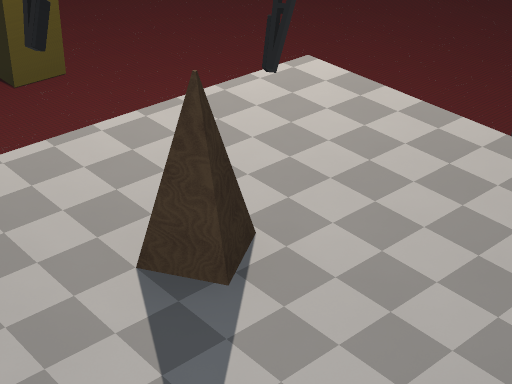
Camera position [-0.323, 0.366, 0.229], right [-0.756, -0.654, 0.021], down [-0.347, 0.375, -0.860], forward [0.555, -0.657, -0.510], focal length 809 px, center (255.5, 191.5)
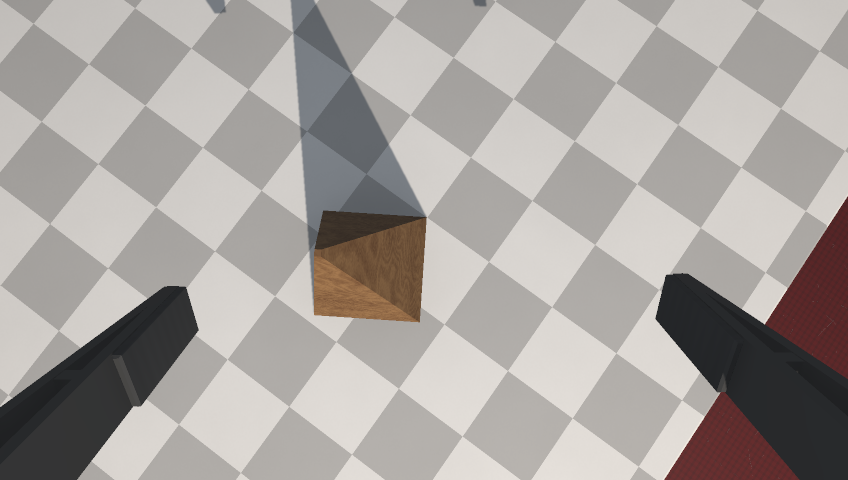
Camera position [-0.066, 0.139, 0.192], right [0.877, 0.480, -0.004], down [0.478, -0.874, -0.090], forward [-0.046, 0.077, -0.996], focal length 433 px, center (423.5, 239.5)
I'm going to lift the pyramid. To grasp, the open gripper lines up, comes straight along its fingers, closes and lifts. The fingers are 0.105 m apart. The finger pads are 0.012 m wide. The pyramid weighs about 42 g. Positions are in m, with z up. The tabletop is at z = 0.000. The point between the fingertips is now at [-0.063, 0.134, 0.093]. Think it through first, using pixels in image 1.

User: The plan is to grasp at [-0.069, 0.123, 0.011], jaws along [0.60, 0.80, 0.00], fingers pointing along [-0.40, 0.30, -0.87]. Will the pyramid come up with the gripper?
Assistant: Open fingertips: [76, 218] and [281, 198]
Their height above the table: 0.011 m
Way in: clear.
The fingers overlap it by 0.012 m from their tips.
They meet a corner or a slope.
That's too steep for friction to hold.
Answer: No.
